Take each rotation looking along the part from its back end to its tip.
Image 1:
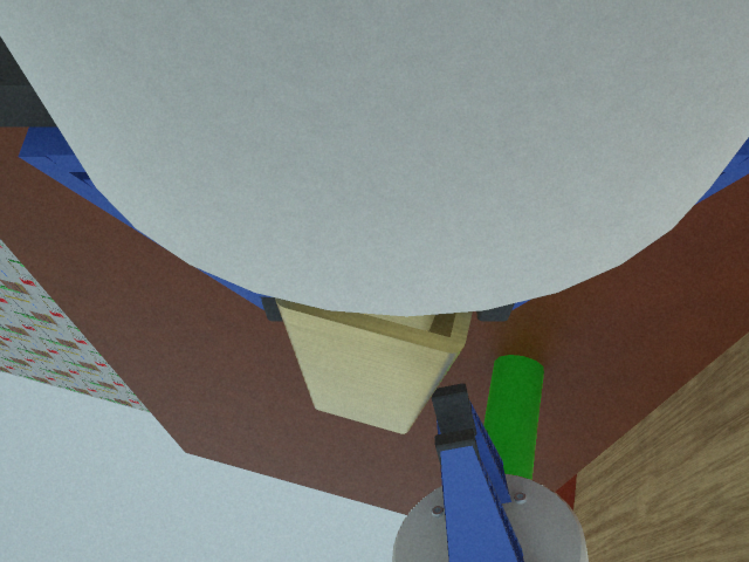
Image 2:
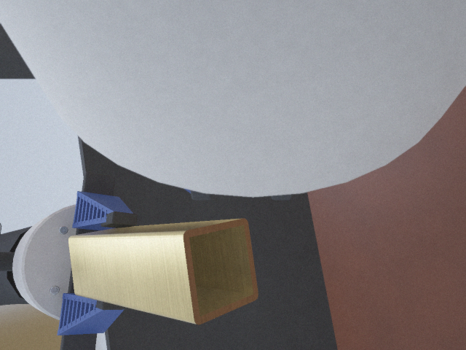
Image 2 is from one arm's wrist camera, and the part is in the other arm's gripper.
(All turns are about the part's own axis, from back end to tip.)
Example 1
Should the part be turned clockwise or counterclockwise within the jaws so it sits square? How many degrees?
Counterclockwise, 15°
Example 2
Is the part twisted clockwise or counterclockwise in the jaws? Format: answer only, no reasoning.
Clockwise
